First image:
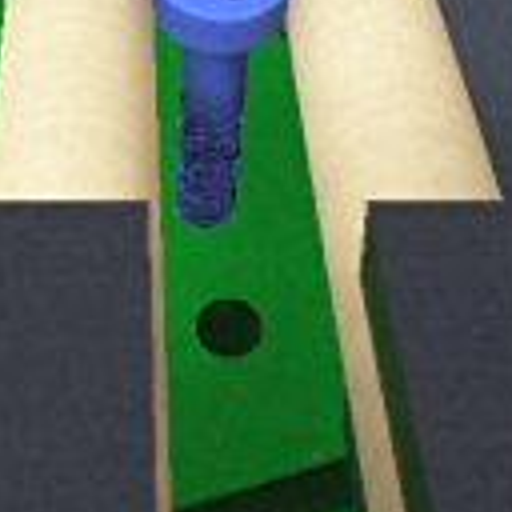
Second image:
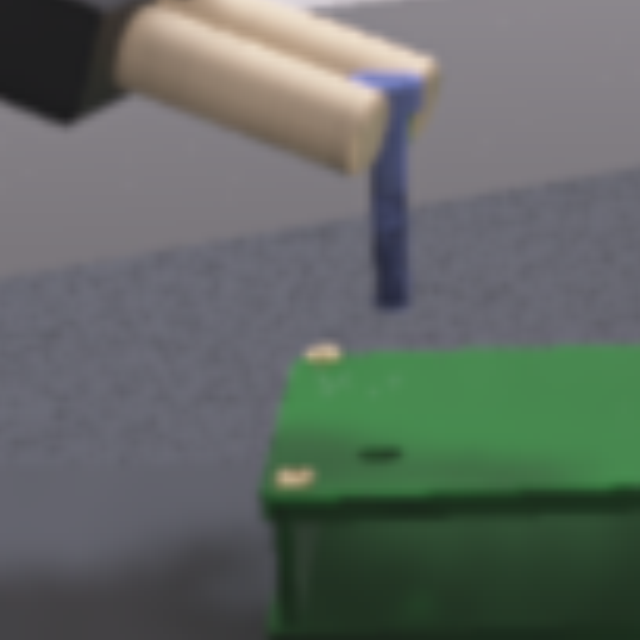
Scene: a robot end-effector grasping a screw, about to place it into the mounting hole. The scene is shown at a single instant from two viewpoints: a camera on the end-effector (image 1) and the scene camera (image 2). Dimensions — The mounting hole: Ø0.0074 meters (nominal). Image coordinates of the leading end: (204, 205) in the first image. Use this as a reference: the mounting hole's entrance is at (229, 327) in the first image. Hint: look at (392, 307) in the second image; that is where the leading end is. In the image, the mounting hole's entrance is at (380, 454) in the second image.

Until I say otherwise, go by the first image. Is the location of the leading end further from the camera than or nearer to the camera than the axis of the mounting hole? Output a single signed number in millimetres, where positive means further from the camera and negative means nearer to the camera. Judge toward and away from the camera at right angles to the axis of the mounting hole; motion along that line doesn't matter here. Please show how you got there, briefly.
The first image: leading end at (204, 205), mounting hole at (229, 327)
The second image: leading end at (392, 307), mounting hole at (380, 454)
Let g be the gap along the axis, d the offset away from the first image's camera, and s the offset to the right in the first image
s ≈ -3.4 mm
In the first image it looks 11.7 mm out along the axis: 0.46 g + 0.89 d + 0.02 s = 11.7
In the second image it looks 22.2 mm out along the axis: 0.96 g - 0.12 d - 0.25 s = 22.2
Solving: g = 22.4 mm, d = 1.6 mm
Answer: 1.6
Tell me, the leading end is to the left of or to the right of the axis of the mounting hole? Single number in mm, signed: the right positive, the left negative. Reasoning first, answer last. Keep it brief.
Leading end at (204, 205), mounting hole at (229, 327)
Gap along the axis ≈ 22.5 mm
Pushed straight in, it lands at (199, 313)
Its miss has a component of 30.8 px to the left
Scale that way ≈ 9.08 px/mm
Offset = 30.8 / 9.08 = 3.4 mm
Answer: -3.4
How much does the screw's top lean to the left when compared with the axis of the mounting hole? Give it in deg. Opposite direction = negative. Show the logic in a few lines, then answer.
Leading end at (204, 205)
20 mm back along its center line: (213, 81)
If it were straight, that would be at (210, 86)
The difference has a component of 3.1 px to the right
At about 11.2 px/mm, that's 3.1 / 11.2 = 0.3 mm
Its top leans asin(0.3 / 20) = 1° that way, so its leading end points to the left
Answer: -1
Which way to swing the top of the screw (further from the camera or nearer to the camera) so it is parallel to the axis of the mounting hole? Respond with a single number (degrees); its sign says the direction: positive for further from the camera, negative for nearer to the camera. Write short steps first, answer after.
If it were straight, the screw would be seen about 32° from end-on
It's seen about 34° from end-on
Its top leans 34 - 32 = 2° further from the camera, so its leading end points nearer to the camera
Answer: -2
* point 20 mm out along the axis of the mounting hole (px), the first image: (236, 233)
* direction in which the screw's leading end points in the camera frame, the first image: [0.00, 0.64, 0.77]
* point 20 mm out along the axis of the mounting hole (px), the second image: (374, 328)
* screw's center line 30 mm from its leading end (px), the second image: (386, 114)
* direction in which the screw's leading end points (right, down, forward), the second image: [0.01, 0.96, 0.29]
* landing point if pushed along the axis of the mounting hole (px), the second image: (399, 449)
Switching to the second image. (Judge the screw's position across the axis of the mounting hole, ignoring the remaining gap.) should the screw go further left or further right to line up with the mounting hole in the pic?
further left
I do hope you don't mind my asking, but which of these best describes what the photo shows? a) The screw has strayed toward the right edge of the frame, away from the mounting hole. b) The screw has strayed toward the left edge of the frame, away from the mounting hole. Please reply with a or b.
a
